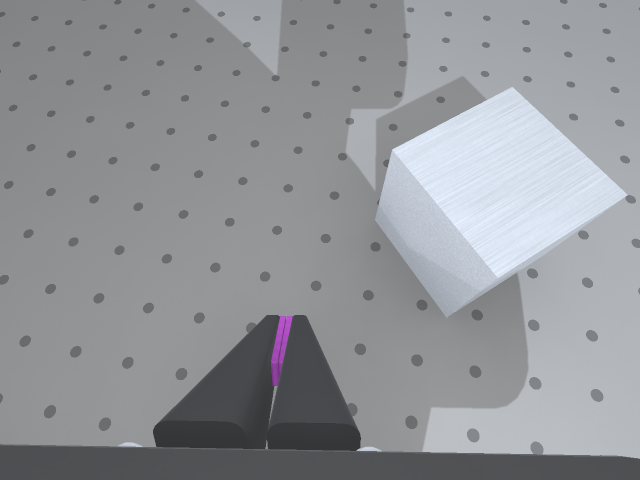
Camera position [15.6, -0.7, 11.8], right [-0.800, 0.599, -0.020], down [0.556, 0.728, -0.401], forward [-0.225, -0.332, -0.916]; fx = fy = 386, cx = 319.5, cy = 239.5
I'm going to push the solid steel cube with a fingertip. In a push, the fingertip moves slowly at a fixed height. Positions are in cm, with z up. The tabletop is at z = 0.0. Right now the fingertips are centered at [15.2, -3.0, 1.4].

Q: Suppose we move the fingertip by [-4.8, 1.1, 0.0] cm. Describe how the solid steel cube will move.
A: It slides, and turns counterclockwise by about 10° (seen from above).

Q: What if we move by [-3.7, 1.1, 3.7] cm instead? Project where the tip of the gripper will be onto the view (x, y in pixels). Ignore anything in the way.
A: [457, 219]

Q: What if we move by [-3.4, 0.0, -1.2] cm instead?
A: [379, 267]
